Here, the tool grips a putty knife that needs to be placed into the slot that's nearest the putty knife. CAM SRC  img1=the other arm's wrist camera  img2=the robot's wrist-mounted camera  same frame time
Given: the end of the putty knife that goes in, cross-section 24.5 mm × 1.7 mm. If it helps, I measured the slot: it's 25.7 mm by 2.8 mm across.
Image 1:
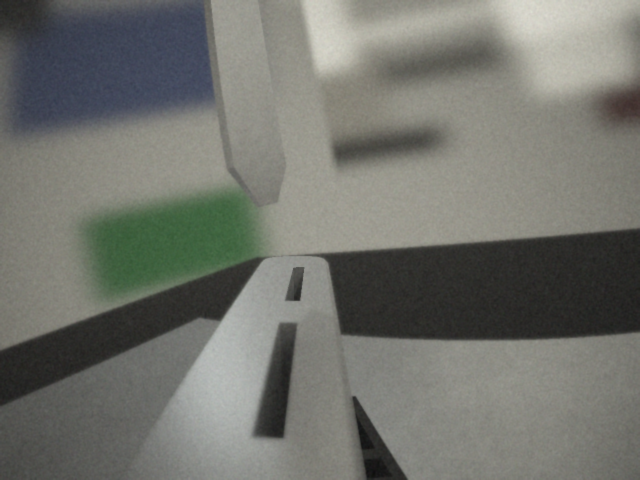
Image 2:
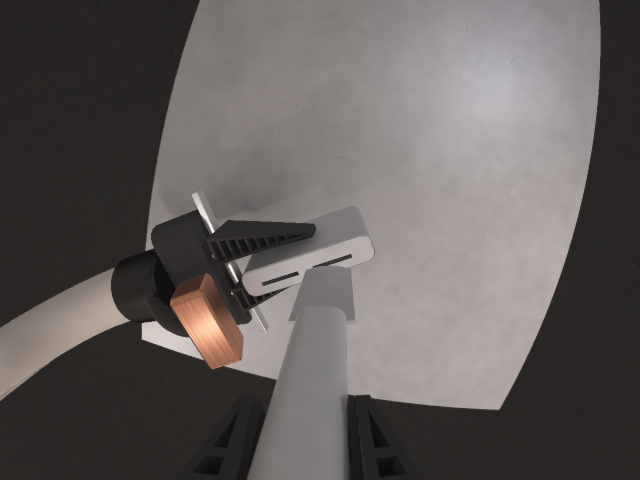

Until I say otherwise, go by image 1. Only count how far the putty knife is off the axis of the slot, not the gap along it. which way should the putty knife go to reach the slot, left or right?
right

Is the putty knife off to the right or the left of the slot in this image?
The left

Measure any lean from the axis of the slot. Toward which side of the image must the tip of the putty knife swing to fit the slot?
Left
